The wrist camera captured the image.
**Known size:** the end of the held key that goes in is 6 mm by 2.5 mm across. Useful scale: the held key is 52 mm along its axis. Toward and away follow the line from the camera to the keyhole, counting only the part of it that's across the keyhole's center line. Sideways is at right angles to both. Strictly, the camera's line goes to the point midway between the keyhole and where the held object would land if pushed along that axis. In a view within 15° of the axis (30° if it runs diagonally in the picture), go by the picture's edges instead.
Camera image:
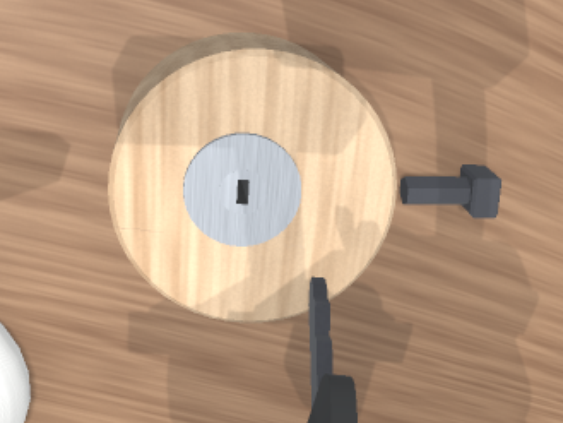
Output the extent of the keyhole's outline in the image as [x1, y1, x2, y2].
[236, 179, 249, 204]
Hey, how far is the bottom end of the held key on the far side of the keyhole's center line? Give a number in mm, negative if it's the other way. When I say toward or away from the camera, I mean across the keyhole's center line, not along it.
-1.7
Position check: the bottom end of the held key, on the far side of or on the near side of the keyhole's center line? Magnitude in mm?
Near side, 1.7 mm
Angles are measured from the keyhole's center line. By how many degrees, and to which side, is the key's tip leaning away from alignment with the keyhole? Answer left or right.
11 degrees, right
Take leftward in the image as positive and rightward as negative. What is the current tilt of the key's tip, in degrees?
-11°
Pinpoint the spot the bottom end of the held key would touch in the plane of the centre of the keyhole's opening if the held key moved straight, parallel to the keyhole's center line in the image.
(275, 174)
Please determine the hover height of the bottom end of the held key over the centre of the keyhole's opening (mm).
56.6 mm
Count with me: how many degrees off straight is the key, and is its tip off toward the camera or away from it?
14 degrees, toward the camera.
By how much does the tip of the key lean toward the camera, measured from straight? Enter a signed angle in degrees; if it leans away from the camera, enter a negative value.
14°
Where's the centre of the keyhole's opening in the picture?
(242, 192)
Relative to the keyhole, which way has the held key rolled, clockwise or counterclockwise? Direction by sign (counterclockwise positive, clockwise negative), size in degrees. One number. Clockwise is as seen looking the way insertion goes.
0
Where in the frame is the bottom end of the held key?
(317, 281)
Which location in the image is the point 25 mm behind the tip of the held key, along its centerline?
(323, 396)
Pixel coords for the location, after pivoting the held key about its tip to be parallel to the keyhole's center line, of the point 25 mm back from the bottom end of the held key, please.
(346, 362)
